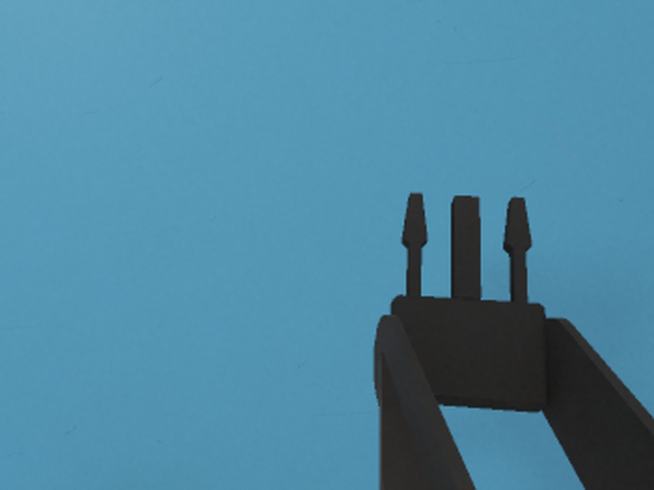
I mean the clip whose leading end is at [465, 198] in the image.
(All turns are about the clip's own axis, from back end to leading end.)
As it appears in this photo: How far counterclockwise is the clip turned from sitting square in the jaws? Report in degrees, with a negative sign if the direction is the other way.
6
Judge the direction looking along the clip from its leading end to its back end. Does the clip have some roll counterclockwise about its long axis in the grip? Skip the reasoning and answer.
no
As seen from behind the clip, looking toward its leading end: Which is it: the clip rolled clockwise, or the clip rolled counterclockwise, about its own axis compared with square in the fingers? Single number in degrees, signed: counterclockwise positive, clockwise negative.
6
